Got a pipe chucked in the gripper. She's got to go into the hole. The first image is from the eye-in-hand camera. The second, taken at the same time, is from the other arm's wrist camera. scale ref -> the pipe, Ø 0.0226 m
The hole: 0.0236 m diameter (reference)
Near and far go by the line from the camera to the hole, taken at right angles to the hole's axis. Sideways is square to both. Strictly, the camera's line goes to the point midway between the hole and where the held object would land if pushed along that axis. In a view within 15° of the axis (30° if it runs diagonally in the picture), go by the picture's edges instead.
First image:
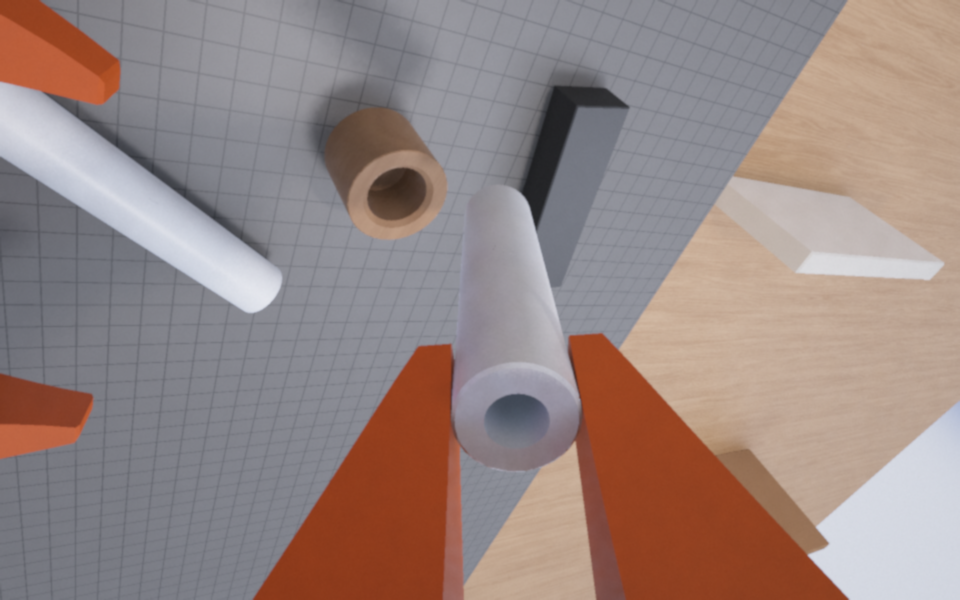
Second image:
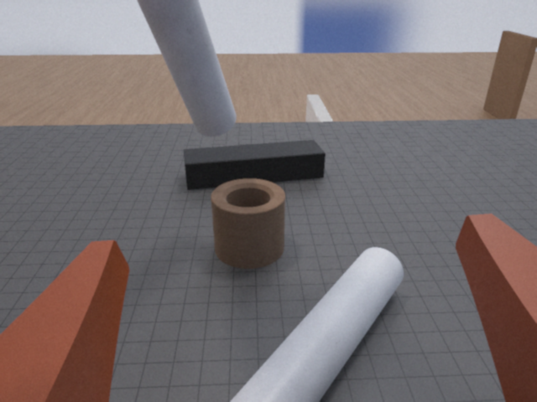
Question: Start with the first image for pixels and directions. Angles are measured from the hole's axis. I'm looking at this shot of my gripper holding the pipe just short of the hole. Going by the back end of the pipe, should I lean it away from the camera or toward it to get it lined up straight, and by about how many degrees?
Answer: Away from the camera, 29°
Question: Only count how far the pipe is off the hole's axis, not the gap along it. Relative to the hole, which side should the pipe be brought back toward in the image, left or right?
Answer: Left
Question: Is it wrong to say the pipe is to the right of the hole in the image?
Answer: No
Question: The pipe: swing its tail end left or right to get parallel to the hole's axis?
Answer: Right
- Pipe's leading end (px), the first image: [497, 217]
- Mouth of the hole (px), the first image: [399, 197]
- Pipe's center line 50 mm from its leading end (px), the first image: [502, 271]
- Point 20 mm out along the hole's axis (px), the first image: [417, 228]
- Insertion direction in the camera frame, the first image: [-0.41, -0.65, 0.64]
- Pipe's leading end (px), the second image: [215, 120]
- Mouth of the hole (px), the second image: [248, 194]
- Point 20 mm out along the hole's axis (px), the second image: [247, 159]
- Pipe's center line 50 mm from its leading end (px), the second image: [185, 42]
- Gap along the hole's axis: 34.8 mm
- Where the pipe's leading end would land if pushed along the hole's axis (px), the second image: [219, 179]
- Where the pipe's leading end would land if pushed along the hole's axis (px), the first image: [458, 165]
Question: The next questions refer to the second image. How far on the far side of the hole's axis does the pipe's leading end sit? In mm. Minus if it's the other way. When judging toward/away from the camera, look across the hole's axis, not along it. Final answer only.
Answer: 20.3
